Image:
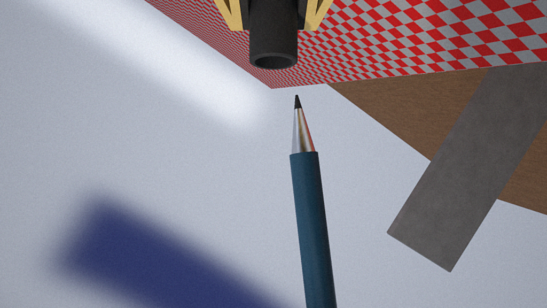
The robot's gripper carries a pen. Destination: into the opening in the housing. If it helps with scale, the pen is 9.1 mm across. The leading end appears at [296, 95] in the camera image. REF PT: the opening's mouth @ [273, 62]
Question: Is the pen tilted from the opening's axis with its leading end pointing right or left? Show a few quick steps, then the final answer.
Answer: Leading end at [296, 95]
50 mm back along its center line: [315, 255]
If it were straight, that would be at [297, 254]
The difference has a component of 17.7 px right
At about 3.29 px/mm, that's 17.7 / 3.29 = 5.4 mm
Its rear end leans asin(5.4 / 50) = 6° that way, so its leading end points left
Answer: left
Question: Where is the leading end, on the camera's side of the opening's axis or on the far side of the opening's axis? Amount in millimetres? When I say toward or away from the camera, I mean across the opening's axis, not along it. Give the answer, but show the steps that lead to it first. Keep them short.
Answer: Leading end at [296, 95], opening at [273, 62]
Gap along the axis ≈ 6.8 mm
Pushed straight in, it lands at [296, 74]
Its miss has a component of 11.7 px away from the camera
Scale that way ≈ 1.02 px/mm
Offset = 11.7 / 1.02 = 11.5 mm
Answer: far side, 11.5 mm
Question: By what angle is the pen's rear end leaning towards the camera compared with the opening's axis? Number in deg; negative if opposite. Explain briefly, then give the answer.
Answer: Leading end at [296, 95]
50 mm back along its center line: [315, 255]
If it were straight, that would be at [297, 254]
The difference has a component of 2.0 px towards the camera
At about 0.73 px/mm, that's 2.0 / 0.73 = 2.7 mm
Its rear end leans asin(2.7 / 50) = 3° that way, so its leading end points away from the camera
Answer: 3
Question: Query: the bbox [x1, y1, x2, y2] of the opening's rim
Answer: [254, 56, 292, 68]
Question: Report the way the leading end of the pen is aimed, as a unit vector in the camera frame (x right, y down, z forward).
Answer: [-0.11, -0.99, 0.13]
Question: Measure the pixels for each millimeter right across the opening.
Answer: 3.5
